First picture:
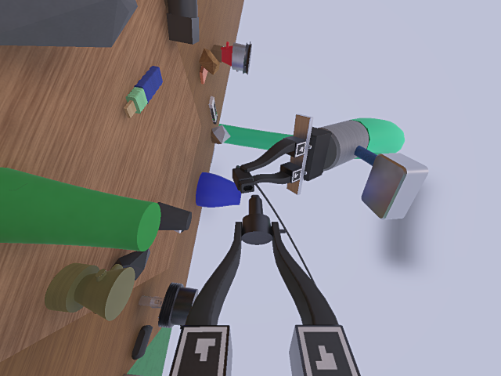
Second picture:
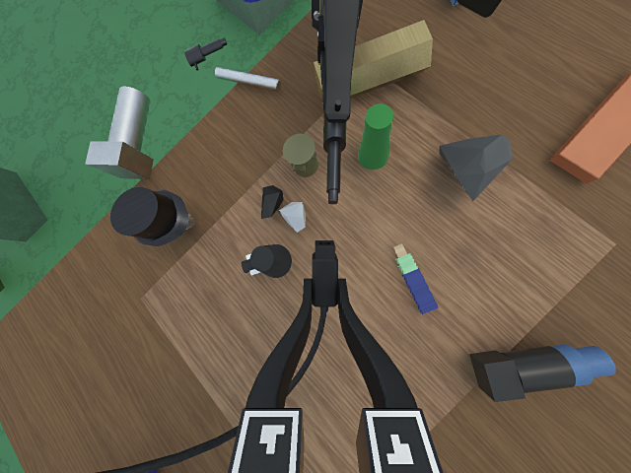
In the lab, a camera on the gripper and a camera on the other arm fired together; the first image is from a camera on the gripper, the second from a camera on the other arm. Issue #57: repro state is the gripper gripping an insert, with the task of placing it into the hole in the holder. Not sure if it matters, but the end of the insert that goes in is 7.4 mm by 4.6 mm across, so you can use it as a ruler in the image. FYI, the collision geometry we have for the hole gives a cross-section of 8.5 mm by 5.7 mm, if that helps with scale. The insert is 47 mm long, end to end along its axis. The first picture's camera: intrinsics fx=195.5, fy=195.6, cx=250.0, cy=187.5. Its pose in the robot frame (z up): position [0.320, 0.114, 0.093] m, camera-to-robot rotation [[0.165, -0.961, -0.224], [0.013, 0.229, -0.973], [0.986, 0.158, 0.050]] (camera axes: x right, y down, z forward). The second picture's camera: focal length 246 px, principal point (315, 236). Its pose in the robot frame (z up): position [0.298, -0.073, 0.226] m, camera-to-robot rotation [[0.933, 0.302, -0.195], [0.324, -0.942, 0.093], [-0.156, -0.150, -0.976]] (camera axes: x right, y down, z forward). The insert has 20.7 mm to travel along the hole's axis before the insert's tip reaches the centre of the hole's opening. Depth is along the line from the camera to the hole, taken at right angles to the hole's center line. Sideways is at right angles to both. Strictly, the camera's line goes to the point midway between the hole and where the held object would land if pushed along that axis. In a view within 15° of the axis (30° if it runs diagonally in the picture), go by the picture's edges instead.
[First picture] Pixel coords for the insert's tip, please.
(255, 196)
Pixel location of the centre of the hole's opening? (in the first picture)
(248, 188)
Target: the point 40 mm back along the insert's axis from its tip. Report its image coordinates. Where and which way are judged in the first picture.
(256, 230)
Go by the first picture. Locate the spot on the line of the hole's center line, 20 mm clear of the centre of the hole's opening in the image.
(254, 200)
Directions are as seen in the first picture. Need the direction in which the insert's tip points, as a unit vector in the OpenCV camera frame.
[0.00, -0.50, 0.86]
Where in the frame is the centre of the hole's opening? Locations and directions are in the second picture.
(324, 243)
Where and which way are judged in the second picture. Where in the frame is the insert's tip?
(333, 202)
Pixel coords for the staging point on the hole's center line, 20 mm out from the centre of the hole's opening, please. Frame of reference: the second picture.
(324, 204)
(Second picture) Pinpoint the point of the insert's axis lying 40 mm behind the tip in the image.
(334, 127)
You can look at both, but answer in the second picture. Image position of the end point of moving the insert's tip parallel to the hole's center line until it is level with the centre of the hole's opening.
(332, 243)
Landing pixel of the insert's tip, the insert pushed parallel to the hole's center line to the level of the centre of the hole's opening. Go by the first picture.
(248, 184)
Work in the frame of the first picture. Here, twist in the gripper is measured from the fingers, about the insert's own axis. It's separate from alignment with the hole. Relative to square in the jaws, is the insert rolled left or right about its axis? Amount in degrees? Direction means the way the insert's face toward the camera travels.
Unclear from this view: somewhere between 14° left and 15° right. I'd look again from closer, or from another side.
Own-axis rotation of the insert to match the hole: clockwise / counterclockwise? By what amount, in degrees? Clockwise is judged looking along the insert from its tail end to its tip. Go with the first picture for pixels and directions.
Unclear from this view: probably between 21° clockwise and 9° counterclockwise. I'd look again from closer, or from another side.
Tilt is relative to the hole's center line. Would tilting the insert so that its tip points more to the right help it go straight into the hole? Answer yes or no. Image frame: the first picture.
no
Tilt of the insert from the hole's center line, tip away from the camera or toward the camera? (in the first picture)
Away
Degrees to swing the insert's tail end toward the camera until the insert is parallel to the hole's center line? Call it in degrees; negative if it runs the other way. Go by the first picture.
-9
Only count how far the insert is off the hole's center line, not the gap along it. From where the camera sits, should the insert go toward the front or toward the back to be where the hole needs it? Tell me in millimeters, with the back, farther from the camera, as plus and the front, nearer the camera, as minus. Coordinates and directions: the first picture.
+4 mm
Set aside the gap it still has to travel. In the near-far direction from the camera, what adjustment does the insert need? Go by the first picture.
Move it farther from the camera.
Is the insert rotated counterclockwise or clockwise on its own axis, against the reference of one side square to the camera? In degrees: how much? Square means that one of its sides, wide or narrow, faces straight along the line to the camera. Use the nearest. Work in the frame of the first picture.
Hard to tell from this view: somewhere between 11° clockwise and 25° counterclockwise. I'd look again from closer, or from another side.
